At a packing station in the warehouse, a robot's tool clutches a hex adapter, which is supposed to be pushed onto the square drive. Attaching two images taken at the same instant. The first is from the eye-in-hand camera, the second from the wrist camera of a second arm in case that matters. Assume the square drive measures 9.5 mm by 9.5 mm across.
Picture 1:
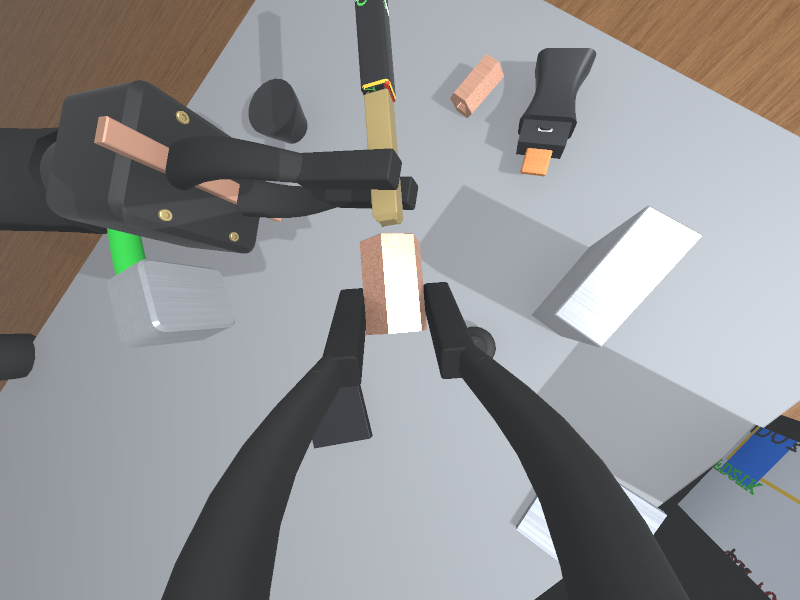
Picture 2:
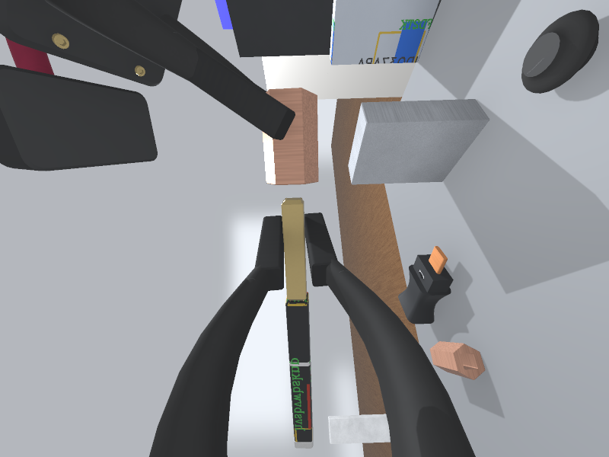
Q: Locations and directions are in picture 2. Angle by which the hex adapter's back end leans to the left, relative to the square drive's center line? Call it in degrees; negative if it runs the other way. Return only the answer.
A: 0
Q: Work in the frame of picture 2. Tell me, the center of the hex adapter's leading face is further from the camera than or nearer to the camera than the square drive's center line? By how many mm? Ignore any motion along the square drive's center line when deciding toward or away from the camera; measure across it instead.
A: 0.0 mm
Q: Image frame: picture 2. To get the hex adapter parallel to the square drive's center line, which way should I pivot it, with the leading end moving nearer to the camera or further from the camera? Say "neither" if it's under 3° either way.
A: neither
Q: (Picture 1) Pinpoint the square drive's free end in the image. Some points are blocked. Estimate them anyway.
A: (388, 222)
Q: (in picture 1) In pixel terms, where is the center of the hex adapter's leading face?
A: (390, 241)
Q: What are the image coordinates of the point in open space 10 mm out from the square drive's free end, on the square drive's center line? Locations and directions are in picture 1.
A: (390, 249)
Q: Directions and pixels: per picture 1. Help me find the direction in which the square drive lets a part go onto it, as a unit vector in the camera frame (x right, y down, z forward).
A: [-0.08, -0.99, 0.08]
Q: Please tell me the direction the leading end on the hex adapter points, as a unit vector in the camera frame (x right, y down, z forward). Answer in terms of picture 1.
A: [-0.08, -0.99, 0.08]
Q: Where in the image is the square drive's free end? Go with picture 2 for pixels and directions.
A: (292, 198)
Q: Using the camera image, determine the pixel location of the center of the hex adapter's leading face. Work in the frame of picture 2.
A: (292, 182)
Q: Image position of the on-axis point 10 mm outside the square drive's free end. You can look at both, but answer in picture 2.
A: (291, 175)
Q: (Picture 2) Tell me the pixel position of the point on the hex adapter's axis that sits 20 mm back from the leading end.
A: (290, 133)
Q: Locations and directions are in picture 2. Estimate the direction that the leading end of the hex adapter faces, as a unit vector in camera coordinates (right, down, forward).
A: [0.03, 0.96, 0.28]
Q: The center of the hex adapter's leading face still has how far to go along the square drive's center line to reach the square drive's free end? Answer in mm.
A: 7.0 mm
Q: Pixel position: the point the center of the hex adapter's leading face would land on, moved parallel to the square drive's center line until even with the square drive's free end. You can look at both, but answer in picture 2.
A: (293, 198)
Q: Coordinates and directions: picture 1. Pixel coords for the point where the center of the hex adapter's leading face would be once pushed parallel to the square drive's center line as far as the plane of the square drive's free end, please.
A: (388, 222)
